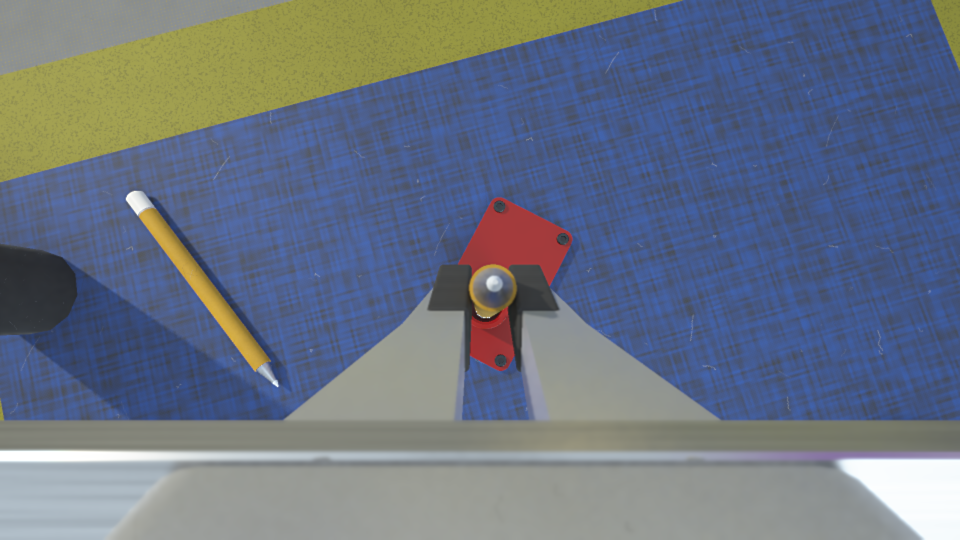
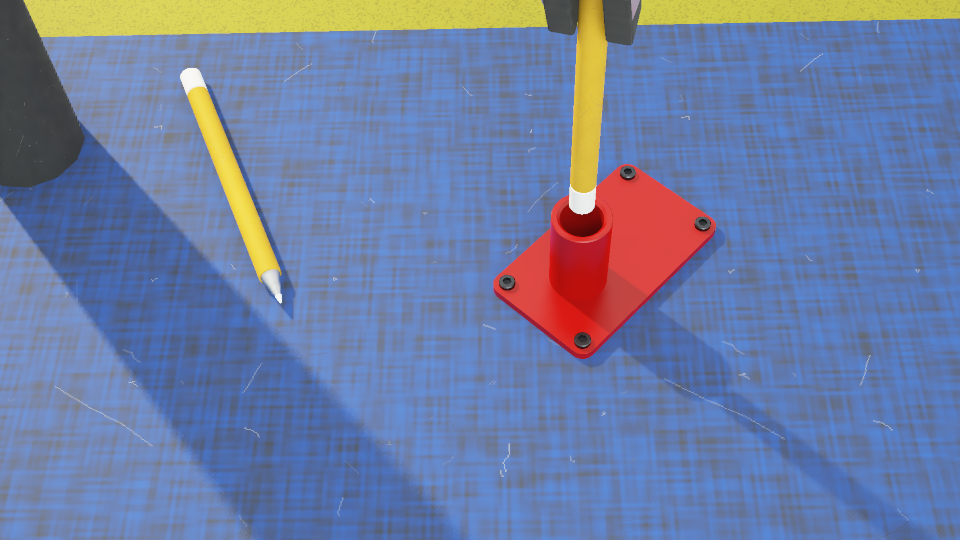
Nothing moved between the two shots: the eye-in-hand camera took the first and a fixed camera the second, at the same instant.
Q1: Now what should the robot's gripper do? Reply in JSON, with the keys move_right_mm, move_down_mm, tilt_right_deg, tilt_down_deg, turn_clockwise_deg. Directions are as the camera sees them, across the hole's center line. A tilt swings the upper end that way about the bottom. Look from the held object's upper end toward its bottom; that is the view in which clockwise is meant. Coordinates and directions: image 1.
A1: {"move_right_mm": 0.1, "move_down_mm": -1.9, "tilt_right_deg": 0, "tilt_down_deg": 0, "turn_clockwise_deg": 0}
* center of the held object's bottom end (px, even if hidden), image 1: (485, 307)
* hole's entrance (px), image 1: (485, 304)
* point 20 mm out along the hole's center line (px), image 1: (486, 302)
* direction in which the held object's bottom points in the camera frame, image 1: [0.00, 0.11, 0.99]
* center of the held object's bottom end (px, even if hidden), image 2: (581, 205)
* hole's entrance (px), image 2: (582, 216)
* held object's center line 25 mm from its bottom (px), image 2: (584, 162)
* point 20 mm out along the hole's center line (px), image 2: (584, 183)
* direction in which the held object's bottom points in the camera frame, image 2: [0.03, 0.56, 0.83]
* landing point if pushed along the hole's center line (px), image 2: (580, 220)
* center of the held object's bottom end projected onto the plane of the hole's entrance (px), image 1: (485, 308)
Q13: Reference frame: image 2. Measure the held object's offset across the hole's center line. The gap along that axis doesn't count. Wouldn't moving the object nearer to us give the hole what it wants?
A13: No
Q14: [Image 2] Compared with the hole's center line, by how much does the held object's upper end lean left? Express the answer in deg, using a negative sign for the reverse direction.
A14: 0
